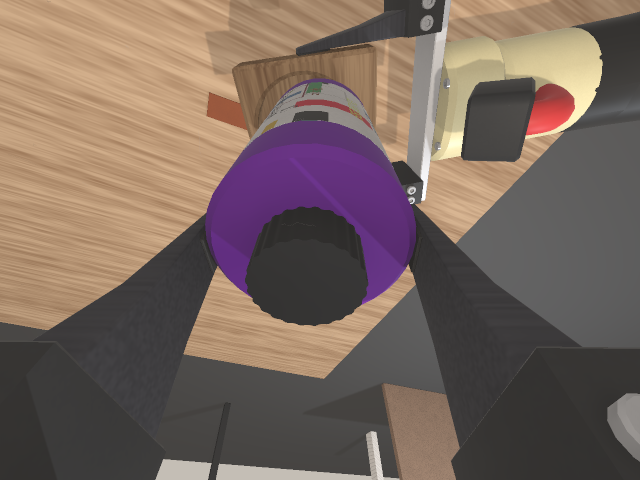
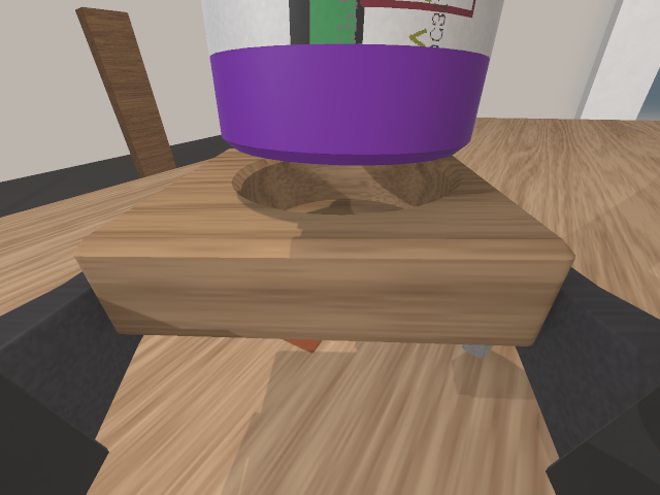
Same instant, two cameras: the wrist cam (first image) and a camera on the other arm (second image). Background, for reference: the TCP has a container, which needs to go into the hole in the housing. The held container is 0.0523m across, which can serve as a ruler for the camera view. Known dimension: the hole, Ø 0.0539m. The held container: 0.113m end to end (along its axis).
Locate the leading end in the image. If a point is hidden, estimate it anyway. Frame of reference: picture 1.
[319, 133]

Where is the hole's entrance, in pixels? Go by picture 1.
[305, 130]

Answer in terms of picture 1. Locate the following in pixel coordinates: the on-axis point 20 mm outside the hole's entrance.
[305, 142]

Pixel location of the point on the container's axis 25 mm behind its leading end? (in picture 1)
[318, 149]

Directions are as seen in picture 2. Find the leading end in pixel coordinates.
[343, 142]

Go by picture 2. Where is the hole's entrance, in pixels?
[343, 169]

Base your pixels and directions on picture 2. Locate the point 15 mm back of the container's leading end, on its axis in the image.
[346, 64]

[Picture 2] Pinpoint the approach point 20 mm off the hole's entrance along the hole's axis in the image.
[343, 83]

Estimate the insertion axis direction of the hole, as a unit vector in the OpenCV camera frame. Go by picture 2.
[0.04, 0.86, 0.51]

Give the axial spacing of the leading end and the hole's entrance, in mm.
8.5

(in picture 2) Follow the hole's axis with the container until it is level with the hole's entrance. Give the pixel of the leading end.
[343, 178]

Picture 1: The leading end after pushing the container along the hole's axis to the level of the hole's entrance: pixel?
[319, 128]

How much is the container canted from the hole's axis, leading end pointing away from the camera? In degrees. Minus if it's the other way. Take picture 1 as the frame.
2

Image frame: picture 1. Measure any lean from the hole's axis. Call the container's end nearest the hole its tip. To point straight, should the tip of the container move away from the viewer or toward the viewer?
toward

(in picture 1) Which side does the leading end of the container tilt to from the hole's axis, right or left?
right

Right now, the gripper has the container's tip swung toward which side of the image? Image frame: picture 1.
Right

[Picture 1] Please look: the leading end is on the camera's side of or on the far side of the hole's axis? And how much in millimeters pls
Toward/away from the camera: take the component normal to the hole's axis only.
0.8 mm to the camera's side

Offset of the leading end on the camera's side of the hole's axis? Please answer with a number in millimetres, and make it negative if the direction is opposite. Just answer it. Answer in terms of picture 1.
0.8

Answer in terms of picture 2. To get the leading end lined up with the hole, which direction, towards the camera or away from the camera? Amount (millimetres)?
7.7 mm away

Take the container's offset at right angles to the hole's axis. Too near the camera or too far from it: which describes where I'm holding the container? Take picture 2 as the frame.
Too near the camera.
